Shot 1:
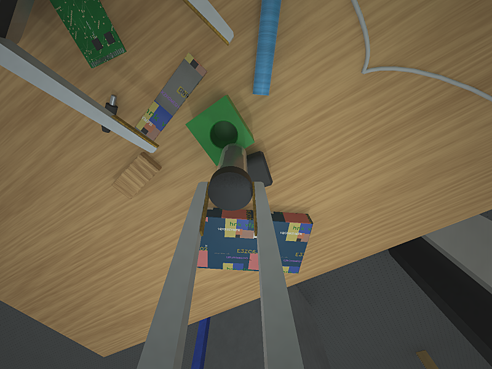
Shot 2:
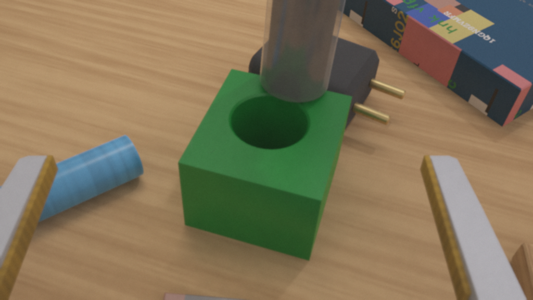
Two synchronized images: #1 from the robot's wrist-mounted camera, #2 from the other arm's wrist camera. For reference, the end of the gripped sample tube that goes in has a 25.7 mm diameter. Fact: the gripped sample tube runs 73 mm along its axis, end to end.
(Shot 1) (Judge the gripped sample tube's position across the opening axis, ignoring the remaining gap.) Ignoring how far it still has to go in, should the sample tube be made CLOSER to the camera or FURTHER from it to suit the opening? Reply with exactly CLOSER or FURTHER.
CLOSER
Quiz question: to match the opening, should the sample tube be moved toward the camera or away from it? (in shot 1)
Toward it
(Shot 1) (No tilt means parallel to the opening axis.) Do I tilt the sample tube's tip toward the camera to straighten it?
No.
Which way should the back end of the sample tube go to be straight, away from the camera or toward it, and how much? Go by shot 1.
Toward the camera, 2 degrees.
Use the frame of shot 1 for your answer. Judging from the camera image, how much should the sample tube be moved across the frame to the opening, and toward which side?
14.0 mm toward the left
